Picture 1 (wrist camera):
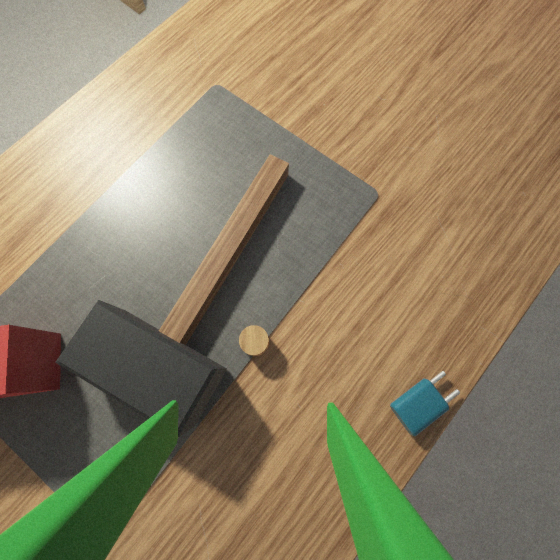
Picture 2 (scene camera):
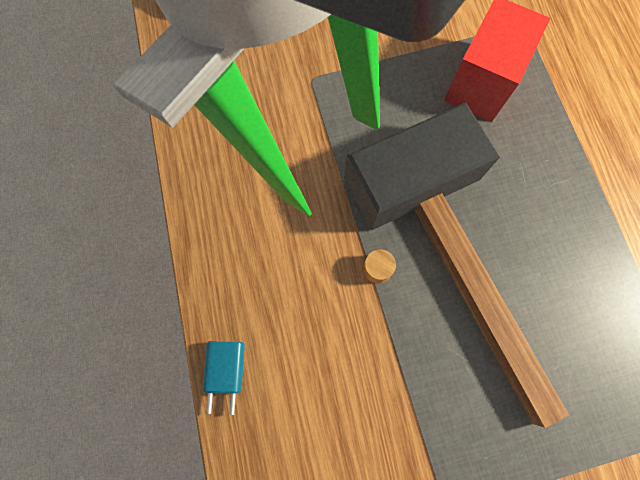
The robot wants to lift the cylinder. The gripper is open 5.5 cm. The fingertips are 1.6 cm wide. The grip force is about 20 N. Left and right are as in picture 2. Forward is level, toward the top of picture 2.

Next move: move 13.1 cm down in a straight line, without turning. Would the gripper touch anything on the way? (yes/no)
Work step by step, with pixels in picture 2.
Path of the gripper's tip: [333, 164] to [329, 233]
Height above the table: 19.5 cm to 6.4 cm
Nothing is in the way.
Answer: no
